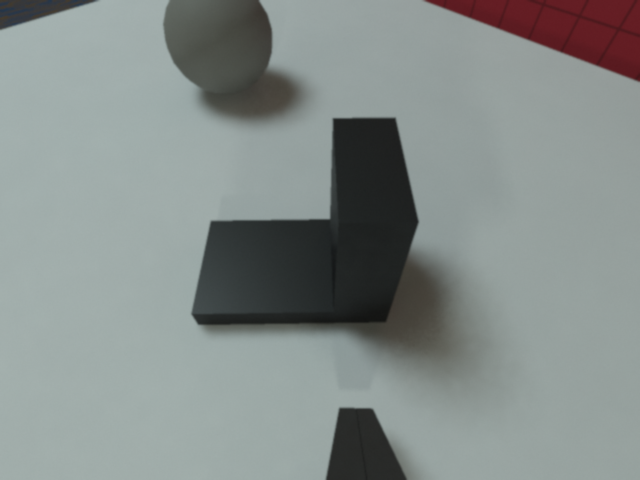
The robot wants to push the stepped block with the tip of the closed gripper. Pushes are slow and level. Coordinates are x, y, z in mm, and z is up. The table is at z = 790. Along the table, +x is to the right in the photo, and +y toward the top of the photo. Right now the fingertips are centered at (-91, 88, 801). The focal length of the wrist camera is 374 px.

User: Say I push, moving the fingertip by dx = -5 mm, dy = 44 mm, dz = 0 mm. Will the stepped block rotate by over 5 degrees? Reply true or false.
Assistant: false

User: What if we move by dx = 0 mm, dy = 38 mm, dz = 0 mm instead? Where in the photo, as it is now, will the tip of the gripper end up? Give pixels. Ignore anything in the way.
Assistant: (349, 312)
